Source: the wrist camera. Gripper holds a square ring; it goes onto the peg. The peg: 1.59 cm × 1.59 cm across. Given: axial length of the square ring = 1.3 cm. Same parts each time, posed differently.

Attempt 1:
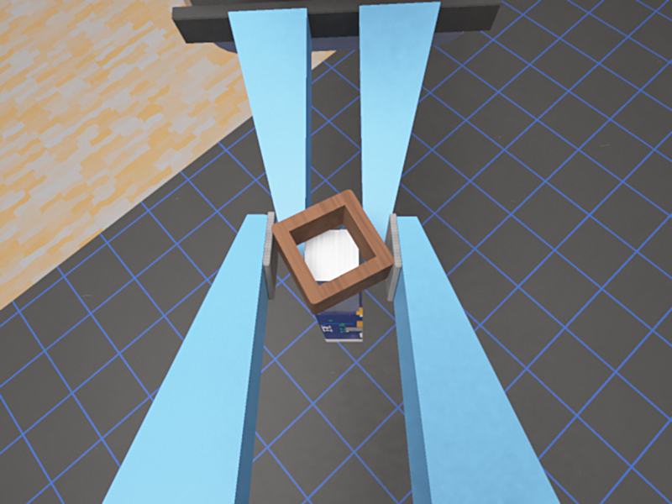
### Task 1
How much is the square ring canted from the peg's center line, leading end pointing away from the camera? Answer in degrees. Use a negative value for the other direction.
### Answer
-1

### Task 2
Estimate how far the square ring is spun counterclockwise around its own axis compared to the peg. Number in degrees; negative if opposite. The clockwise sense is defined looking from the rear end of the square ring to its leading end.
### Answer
+29

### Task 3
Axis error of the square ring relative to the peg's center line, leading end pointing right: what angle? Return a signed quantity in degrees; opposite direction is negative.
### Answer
-5

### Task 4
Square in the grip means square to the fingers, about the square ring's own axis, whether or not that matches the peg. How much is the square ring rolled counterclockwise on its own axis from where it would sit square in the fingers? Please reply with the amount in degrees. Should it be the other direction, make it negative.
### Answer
+29
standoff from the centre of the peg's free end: 1.3 mm

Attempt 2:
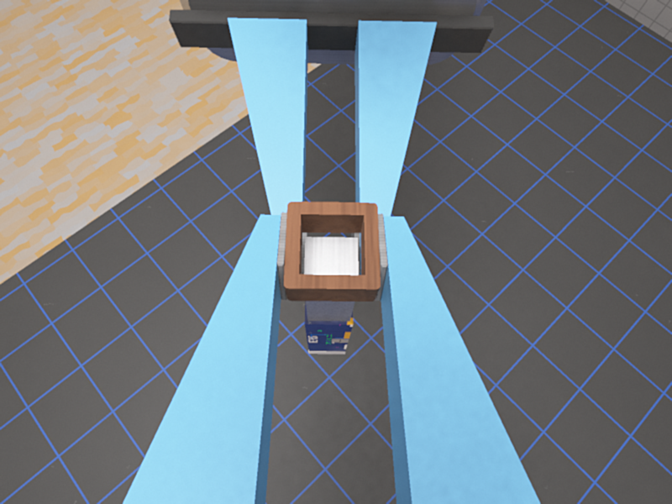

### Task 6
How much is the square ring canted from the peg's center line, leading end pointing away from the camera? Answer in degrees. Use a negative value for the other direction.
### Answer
0

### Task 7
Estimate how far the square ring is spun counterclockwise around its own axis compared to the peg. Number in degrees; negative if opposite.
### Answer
0

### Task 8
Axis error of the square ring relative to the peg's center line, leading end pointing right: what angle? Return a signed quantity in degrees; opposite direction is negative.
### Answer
0

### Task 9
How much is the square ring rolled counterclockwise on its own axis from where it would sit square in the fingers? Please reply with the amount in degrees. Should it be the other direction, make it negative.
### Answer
0
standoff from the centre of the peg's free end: 1.6 mm

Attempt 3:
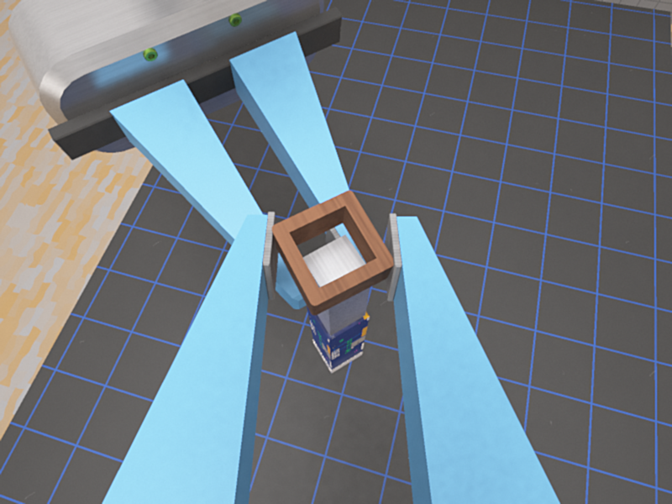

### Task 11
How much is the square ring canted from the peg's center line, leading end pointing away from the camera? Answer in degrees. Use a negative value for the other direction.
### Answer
+5

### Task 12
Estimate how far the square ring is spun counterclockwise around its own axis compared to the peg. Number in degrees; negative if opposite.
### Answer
-3

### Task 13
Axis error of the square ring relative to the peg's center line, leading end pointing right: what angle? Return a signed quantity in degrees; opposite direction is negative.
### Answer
-3

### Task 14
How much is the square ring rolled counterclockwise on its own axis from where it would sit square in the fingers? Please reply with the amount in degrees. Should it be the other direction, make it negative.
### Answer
+29
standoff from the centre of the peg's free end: 6.8 mm

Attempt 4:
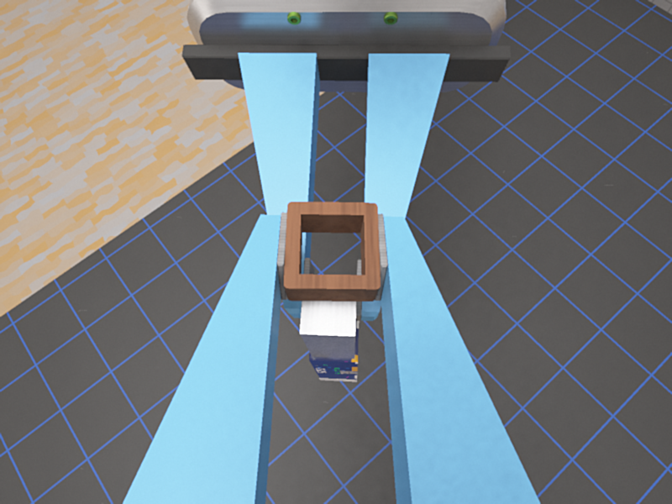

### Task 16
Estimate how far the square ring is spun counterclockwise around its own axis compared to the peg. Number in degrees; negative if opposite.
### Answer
+3

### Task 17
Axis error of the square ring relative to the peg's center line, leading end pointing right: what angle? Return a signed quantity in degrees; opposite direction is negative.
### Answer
-4

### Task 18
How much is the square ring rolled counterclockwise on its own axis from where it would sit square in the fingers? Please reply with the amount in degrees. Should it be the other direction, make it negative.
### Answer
0

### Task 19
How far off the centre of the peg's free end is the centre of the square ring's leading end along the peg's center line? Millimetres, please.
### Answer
Can't tell exactly from nearly end-on: roughly 0 to 14 mm. A look from the side would settle it.

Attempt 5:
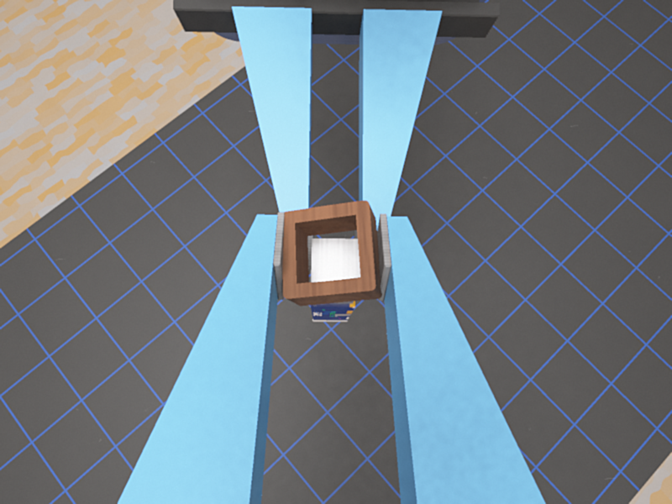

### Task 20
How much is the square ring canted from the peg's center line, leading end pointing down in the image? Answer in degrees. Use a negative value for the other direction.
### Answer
+2

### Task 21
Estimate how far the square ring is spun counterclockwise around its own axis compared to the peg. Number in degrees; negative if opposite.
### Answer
+4

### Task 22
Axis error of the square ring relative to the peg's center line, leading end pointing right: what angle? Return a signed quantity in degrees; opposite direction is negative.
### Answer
+15

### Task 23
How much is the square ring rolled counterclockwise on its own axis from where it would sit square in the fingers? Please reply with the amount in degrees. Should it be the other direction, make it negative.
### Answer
+3

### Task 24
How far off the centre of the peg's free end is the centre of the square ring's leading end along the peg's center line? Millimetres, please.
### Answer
Can't tell exactly from nearly end-on: roughly 7 to 22 mm. A look from the side would settle it.

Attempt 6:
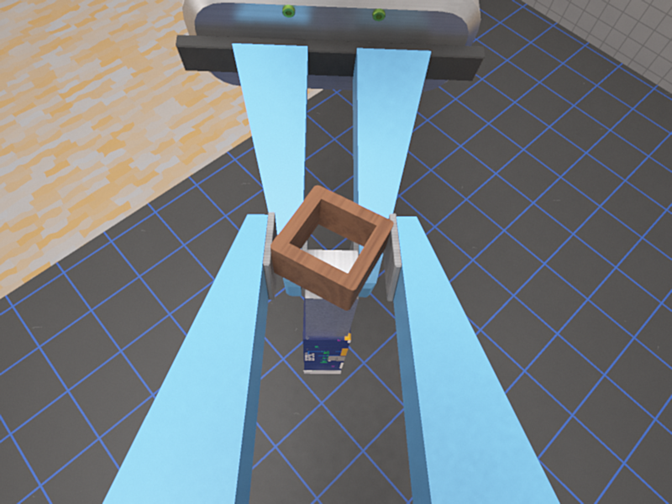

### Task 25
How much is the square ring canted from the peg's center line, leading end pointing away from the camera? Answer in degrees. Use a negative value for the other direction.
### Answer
-7

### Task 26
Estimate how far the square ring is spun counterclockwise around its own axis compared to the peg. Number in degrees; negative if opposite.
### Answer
-29

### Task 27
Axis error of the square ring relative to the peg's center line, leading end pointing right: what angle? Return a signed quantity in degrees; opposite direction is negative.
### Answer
-2

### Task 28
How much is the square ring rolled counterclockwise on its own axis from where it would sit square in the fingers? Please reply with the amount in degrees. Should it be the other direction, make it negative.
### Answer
-28
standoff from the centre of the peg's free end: 7.5 mm

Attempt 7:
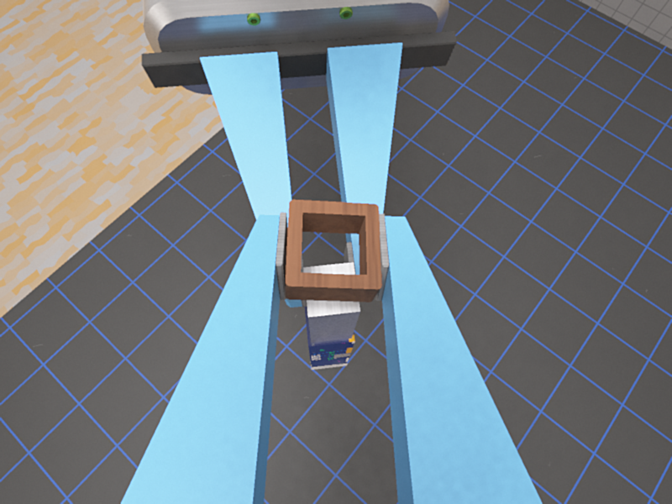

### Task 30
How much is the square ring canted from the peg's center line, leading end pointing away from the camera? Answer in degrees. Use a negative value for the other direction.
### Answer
-1

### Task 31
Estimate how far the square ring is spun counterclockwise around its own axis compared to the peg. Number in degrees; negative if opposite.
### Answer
-7

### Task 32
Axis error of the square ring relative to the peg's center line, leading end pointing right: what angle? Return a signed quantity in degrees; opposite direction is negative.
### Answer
-4

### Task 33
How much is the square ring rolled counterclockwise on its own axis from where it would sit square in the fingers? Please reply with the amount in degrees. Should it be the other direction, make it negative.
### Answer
0
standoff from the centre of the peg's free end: 10.0 mm

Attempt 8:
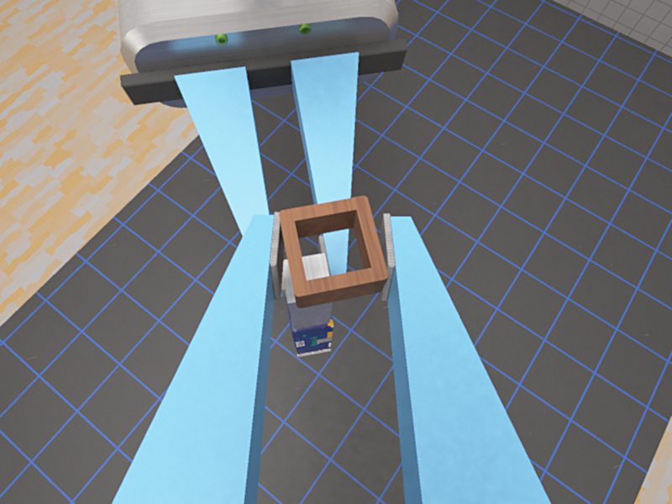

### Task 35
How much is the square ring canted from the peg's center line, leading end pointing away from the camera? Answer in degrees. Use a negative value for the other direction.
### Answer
0

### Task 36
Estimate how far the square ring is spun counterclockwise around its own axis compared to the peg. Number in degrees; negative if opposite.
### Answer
+1

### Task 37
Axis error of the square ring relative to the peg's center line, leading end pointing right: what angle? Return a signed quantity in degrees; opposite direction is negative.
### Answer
0

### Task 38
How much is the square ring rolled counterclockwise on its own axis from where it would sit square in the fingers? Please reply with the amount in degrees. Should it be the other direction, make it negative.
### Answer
+12
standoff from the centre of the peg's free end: 26.4 mm
